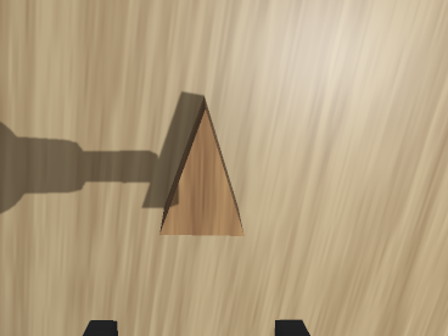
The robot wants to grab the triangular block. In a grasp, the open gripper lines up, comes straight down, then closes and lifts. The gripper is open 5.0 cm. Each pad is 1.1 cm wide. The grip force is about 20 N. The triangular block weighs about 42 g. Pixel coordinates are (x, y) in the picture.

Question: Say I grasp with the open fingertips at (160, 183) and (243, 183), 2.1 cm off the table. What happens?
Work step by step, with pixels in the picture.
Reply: Way in: clear.
The fingers overlap it by 1.6 cm from their tips.
Width at the pads: 3.5 cm
Once gripped, the pads press on it about 20° from head-on.
Weight: about 42 g
Center of mass: (202, 183), 0.1 cm horizontally from the middle of where it's gripped
The pads can hold that.
Answer: It's held firmly, and lifts cleanly.
